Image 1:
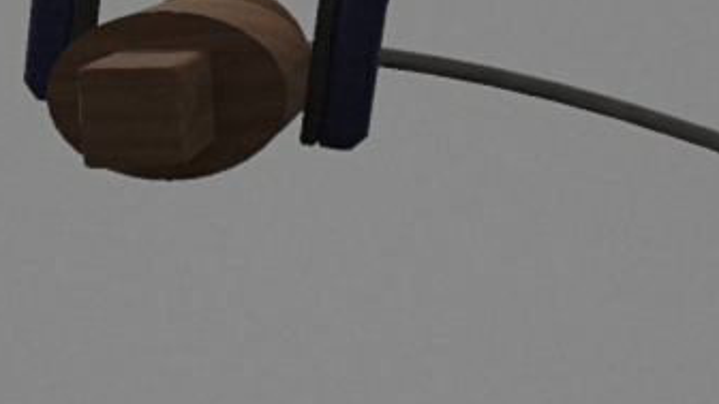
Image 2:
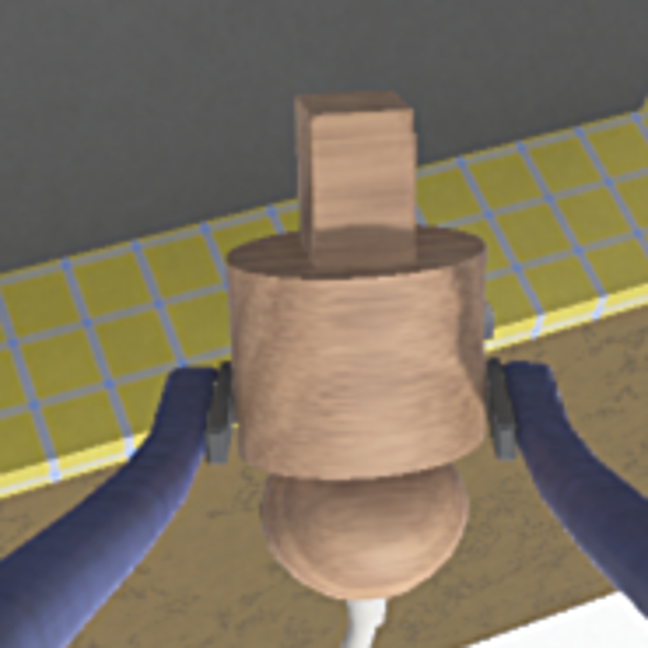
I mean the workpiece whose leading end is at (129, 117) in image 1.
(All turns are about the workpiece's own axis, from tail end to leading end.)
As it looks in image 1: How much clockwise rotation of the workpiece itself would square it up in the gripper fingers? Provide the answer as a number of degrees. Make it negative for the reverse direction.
10
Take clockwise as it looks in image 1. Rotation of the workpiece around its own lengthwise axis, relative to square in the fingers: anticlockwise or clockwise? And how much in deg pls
anticlockwise, 10°
